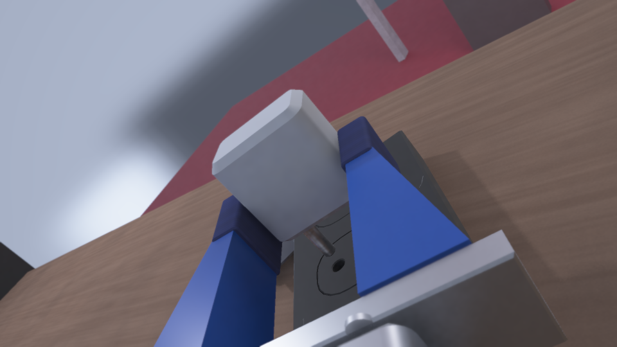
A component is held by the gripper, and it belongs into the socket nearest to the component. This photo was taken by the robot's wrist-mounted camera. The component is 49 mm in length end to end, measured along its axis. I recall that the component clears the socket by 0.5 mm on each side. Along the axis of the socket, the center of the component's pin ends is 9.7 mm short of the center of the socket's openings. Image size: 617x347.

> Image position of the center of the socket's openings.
x=360, y=251
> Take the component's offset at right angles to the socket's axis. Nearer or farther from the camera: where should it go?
farther
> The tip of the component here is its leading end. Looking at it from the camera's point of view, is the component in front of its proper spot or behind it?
front
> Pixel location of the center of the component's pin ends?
x=354, y=238
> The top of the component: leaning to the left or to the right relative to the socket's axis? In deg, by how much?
1 degree left
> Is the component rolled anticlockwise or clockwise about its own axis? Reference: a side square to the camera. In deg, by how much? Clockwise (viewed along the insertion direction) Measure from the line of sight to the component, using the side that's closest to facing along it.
21 degrees clockwise
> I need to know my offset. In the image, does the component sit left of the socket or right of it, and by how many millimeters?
Right of it, 1.5 mm
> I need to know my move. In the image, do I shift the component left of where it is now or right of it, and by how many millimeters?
Left of it, 1.5 mm
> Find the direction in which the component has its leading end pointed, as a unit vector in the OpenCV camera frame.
[0.62, 0.69, 0.37]
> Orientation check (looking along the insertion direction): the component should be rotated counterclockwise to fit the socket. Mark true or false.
True
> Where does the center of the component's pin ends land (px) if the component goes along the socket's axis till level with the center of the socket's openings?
x=372, y=257
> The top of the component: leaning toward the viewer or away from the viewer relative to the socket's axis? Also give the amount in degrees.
1 degree toward
